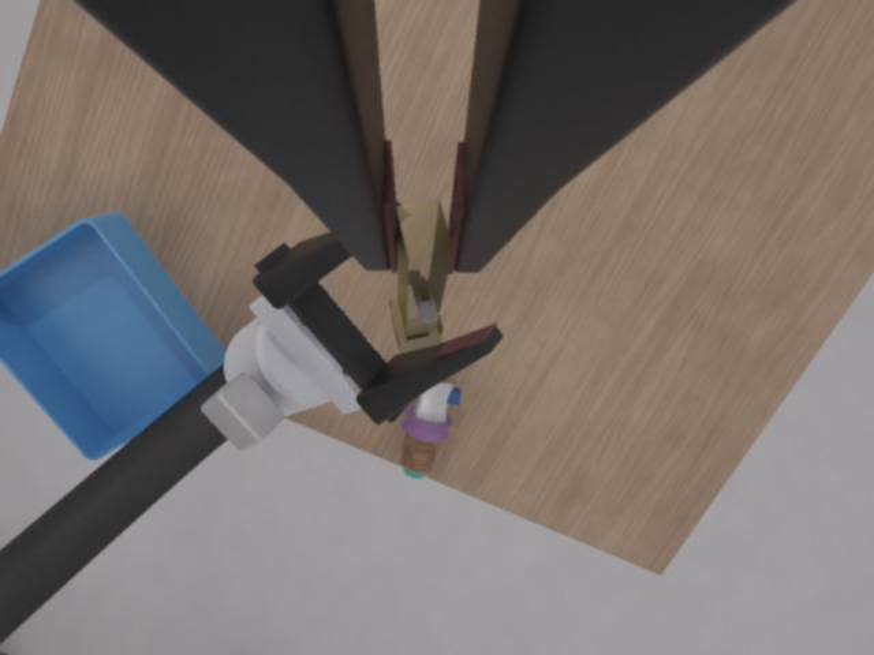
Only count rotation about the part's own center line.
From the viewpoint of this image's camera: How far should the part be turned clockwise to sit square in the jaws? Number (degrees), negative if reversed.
+14
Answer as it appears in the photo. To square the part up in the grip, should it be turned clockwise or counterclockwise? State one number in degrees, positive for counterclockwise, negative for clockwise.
-14
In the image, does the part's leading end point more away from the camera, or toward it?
away
